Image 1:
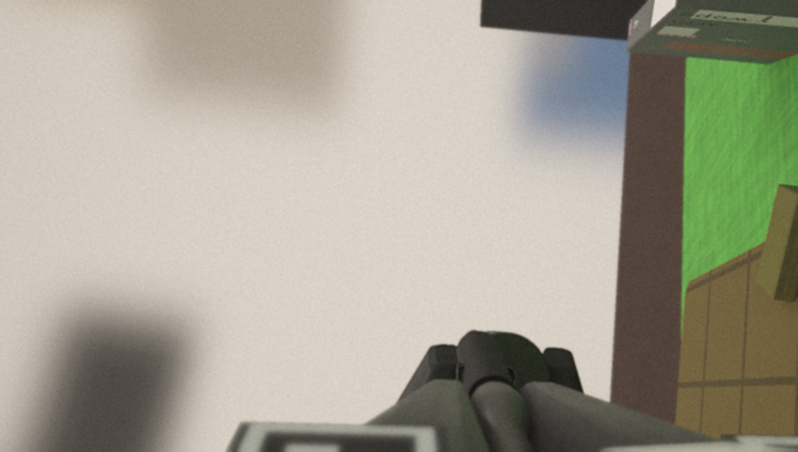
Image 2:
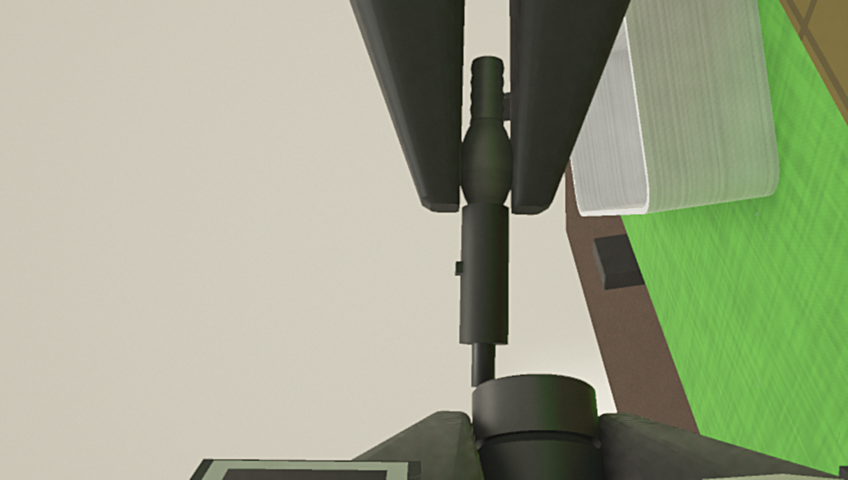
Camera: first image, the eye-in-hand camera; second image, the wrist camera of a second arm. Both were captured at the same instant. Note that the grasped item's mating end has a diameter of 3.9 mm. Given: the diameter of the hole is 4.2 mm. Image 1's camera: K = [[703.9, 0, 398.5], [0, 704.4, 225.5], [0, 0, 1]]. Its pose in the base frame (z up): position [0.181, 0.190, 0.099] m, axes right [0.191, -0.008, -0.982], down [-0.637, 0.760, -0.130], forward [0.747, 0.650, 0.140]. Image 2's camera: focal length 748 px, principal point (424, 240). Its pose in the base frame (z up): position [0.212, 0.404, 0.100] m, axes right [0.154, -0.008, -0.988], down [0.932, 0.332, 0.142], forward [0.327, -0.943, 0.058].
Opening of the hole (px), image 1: (505, 377)
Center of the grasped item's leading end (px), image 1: (473, 338)
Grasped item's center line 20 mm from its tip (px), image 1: (485, 376)
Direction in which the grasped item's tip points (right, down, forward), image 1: [0.00, -0.17, 0.99]
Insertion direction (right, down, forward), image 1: [0.01, 0.14, 0.99]
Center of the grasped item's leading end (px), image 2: (483, 387)
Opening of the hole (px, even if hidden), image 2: (532, 392)
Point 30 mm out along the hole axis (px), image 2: (522, 219)
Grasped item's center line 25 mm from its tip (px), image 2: (485, 235)
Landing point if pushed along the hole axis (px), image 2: (483, 406)
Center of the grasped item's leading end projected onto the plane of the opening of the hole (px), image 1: (472, 338)

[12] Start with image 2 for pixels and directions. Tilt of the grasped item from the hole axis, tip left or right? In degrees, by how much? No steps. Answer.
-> 3° left

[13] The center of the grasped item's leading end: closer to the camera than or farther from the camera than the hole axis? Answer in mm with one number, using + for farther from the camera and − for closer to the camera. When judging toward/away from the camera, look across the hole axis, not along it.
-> 6.8

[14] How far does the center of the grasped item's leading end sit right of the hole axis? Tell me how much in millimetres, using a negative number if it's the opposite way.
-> -7.6

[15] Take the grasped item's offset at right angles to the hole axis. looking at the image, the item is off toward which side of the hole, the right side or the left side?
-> the left side

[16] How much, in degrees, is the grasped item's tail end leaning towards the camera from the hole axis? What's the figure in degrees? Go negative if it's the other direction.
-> 17

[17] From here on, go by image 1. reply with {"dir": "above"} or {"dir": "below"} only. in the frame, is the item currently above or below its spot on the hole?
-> {"dir": "above"}

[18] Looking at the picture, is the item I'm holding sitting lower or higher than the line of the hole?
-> higher
